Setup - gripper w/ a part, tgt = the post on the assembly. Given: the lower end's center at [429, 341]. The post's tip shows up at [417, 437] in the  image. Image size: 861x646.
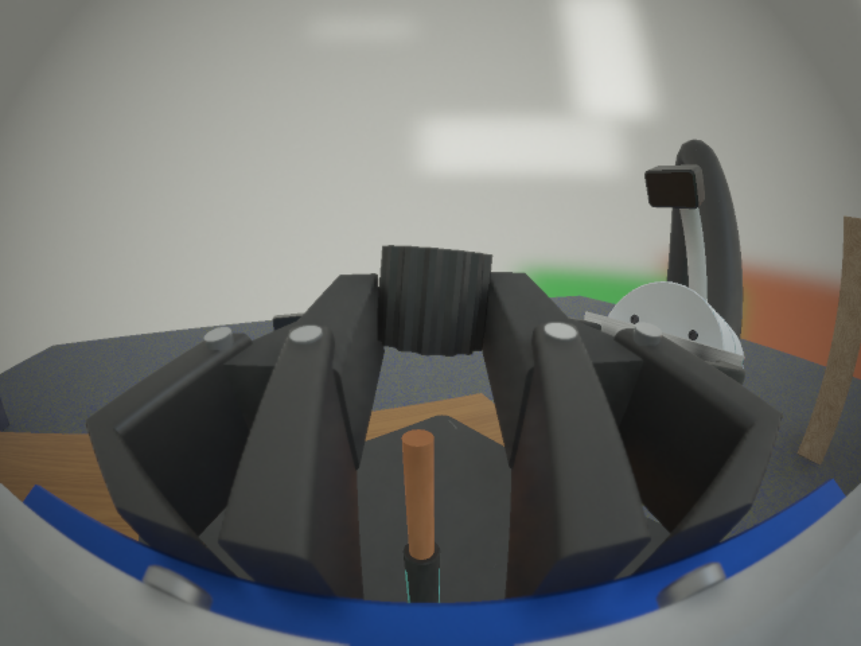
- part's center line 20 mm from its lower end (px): [437, 254]
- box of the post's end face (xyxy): [401, 429, 433, 446]
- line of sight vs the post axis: 58 deg
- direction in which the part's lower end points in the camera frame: [-0.08, 0.98, 0.20]
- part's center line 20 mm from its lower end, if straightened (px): [428, 254]
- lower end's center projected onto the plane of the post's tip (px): [430, 438]
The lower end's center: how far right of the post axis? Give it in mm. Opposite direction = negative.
3
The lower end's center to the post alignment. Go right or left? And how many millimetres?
left, 3 mm
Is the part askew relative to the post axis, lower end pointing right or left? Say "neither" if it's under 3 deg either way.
left
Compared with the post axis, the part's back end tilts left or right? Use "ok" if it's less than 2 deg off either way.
right
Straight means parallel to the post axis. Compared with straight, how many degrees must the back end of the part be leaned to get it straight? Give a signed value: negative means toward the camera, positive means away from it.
-3°
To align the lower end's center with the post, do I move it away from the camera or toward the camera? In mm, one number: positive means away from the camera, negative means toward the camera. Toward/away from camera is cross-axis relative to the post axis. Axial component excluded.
0
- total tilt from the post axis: 6 deg
